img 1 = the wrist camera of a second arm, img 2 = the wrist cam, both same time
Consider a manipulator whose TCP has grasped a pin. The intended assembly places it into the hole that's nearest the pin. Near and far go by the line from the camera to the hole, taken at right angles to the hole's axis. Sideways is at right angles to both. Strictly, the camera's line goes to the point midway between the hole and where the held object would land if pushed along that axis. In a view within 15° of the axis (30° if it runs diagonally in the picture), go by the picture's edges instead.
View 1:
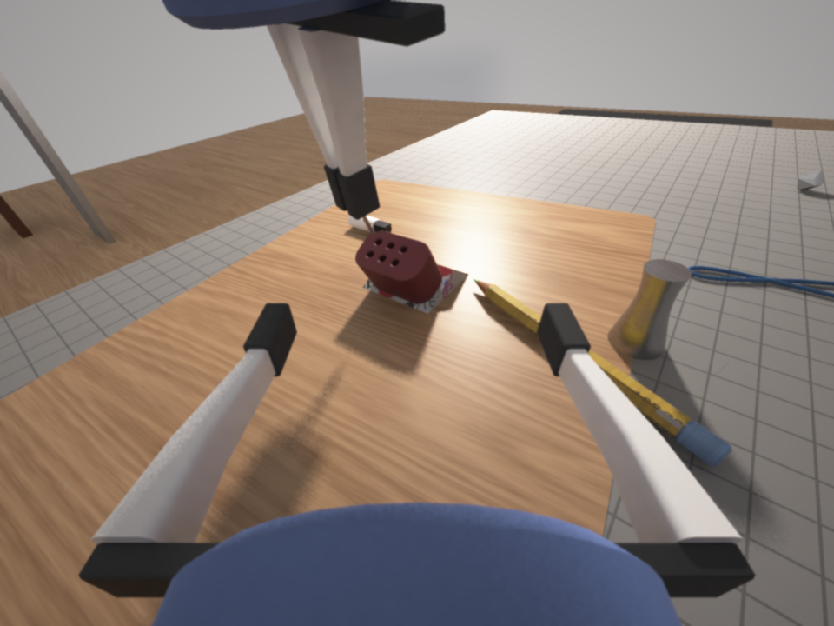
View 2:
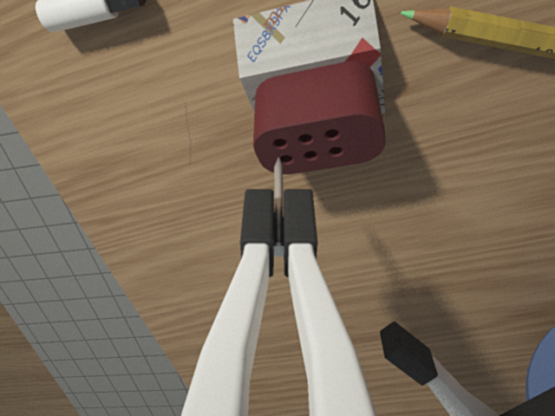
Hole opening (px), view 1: [378, 241]
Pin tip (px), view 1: [373, 233]
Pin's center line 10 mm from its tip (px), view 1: [366, 221]
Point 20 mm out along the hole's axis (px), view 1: [362, 218]
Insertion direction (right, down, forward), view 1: [0.32, 0.45, 0.83]
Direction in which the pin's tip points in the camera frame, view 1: [0.27, 0.50, 0.82]
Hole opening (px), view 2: [280, 143]
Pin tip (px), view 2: [278, 158]
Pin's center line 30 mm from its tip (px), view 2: [278, 231]
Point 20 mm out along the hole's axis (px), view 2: [280, 190]
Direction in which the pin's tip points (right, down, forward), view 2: [0.00, -0.79, 0.61]
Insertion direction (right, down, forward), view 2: [0.00, -0.83, 0.55]
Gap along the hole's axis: 0.0067 m
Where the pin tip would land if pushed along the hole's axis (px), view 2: [278, 143]
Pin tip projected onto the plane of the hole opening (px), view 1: [378, 240]
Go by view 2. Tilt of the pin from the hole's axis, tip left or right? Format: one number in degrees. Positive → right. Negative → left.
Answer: 0
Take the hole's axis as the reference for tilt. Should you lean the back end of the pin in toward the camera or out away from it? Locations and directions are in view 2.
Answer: away
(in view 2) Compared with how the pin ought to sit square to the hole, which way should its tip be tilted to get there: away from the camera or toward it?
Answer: Toward it
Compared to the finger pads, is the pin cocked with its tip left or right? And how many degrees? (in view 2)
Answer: 0°
